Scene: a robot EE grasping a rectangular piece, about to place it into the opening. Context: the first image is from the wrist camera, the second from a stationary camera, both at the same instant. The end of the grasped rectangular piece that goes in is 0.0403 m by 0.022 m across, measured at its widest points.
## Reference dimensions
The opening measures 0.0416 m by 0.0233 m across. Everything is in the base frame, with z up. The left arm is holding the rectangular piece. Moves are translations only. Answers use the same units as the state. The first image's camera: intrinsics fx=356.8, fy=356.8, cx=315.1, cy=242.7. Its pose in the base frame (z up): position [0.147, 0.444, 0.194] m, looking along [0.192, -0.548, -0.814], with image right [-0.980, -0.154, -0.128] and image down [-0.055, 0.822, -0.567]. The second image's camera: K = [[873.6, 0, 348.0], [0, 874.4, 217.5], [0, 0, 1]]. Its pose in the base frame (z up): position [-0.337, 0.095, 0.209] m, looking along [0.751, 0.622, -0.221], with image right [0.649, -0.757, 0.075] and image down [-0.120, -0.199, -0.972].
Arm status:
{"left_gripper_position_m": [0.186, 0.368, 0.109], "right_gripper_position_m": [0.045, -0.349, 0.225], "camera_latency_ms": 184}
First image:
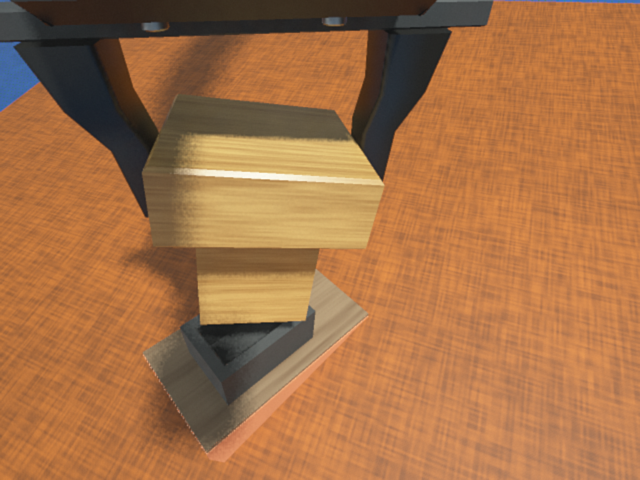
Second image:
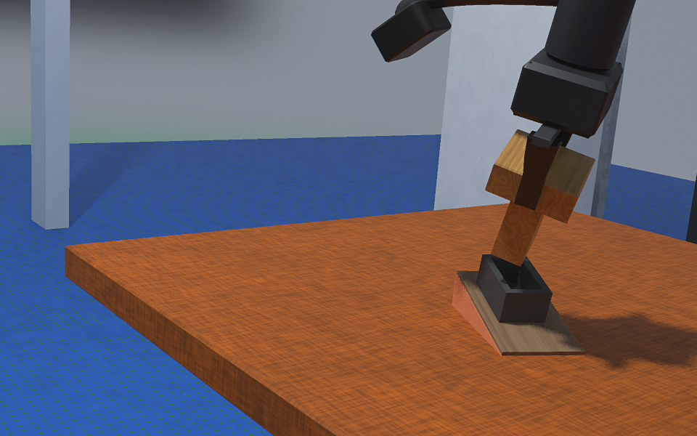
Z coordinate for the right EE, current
0.225
